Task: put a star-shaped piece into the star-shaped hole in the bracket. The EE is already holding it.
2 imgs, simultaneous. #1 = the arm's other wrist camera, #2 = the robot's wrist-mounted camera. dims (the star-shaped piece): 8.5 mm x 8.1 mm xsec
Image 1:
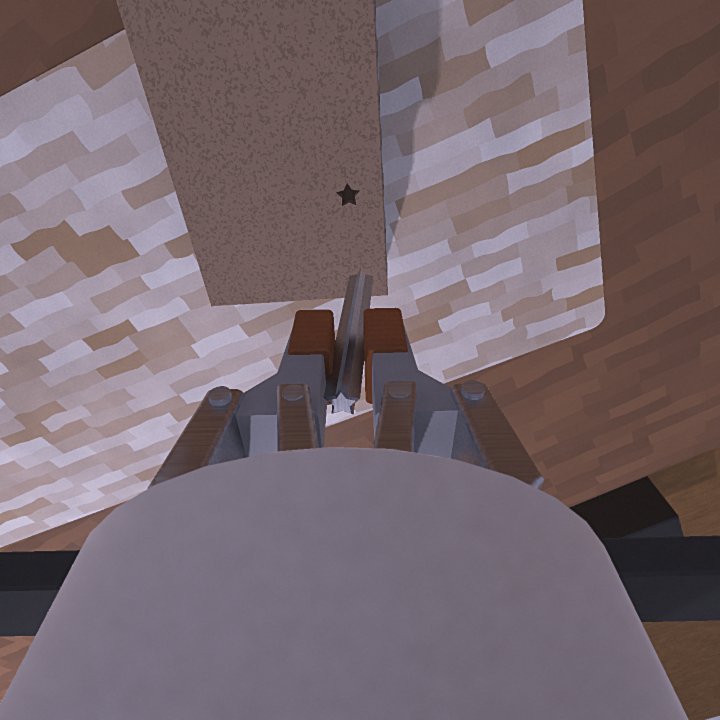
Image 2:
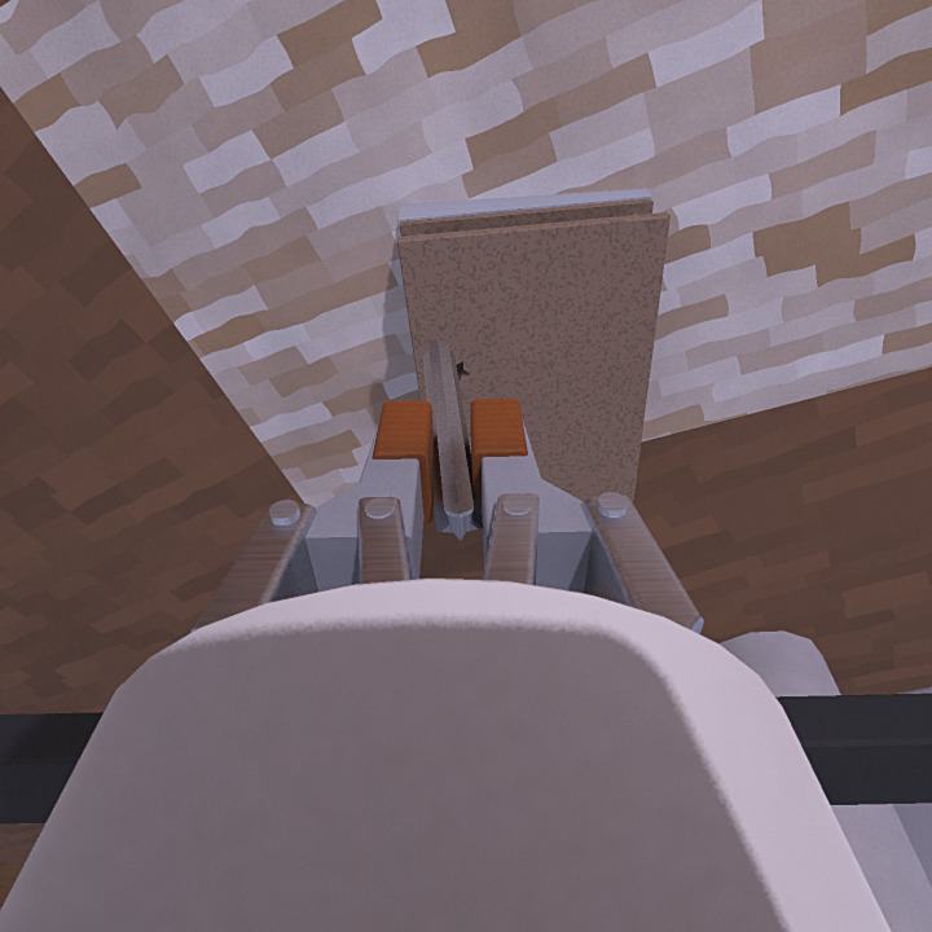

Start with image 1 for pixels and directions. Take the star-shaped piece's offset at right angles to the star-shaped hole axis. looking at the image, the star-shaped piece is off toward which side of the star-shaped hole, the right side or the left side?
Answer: the right side
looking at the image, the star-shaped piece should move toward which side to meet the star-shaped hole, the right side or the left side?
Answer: the left side
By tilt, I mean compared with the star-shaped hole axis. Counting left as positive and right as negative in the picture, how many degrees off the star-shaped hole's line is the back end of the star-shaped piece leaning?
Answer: 3°
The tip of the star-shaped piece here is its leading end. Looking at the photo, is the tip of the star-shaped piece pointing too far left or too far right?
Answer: It's pointing too far right.
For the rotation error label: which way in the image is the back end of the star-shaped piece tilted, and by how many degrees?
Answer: Left, 3°
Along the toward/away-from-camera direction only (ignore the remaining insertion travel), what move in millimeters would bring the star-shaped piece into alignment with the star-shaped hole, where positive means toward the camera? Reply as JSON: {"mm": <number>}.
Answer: {"mm": 20.8}
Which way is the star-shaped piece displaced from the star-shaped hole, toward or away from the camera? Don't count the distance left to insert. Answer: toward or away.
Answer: away
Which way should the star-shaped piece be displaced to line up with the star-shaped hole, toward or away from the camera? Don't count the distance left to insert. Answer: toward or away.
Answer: toward
